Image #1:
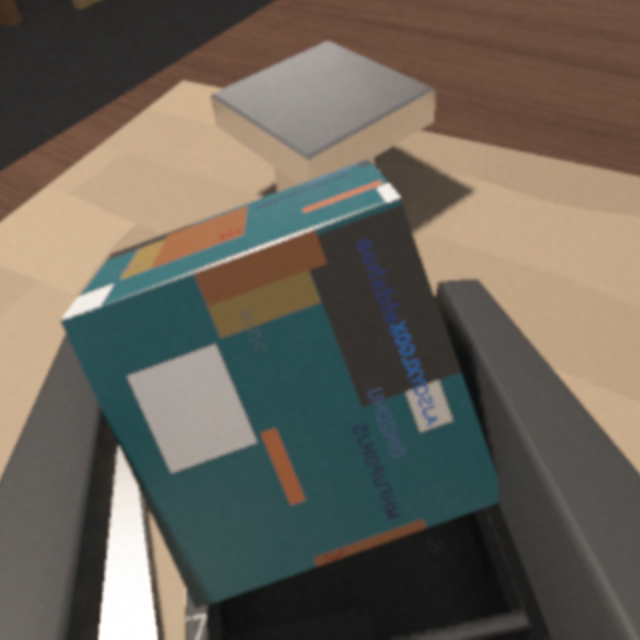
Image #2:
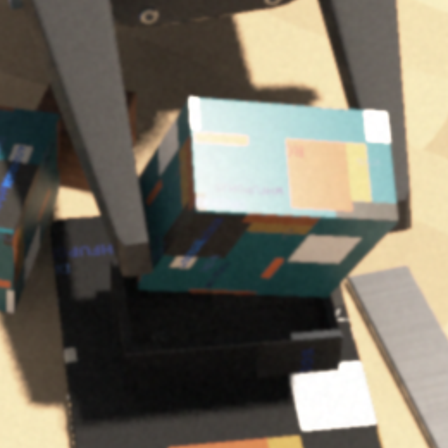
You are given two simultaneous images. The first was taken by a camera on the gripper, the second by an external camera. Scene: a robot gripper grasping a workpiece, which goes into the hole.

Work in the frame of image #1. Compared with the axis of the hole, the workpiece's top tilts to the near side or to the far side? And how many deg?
25° to the far side
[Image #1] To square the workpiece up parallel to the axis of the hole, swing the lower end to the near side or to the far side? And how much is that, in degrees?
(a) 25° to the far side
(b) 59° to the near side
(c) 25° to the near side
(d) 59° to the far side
a
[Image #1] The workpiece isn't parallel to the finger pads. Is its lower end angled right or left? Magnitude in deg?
18° right
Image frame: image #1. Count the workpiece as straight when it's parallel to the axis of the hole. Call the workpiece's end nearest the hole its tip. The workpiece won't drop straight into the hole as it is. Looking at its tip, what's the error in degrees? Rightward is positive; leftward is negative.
+13°
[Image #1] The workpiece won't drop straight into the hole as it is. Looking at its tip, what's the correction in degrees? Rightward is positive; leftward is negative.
-13°
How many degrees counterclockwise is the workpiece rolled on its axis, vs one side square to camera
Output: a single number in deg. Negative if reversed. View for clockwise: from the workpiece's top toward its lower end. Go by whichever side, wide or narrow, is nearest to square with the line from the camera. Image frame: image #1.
-9
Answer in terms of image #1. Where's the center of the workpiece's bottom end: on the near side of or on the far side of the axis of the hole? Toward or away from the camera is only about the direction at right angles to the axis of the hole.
Far side
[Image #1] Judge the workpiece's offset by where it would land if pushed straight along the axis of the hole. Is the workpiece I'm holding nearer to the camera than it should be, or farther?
It's farther than it should be.
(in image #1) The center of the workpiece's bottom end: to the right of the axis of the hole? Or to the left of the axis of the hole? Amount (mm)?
1 mm left
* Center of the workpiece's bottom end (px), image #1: (339, 490)
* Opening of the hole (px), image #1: (350, 551)
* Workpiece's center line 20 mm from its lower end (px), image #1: (297, 386)
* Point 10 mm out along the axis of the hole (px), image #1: (347, 525)
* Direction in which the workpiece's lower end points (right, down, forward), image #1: [0.34, 0.92, 0.18]
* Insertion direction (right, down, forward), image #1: [0.10, 0.80, 0.59]
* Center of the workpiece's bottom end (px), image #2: (231, 240)
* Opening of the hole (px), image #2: (225, 298)
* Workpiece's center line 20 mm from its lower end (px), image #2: (256, 208)
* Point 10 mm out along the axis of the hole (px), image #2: (226, 268)
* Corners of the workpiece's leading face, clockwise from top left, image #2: (133, 183), (319, 194), (328, 297), (138, 289)
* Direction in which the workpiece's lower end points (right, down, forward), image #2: [-0.36, 0.46, 0.81]
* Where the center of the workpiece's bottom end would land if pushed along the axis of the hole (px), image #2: (227, 300)
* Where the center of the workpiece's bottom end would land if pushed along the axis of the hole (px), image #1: (346, 545)
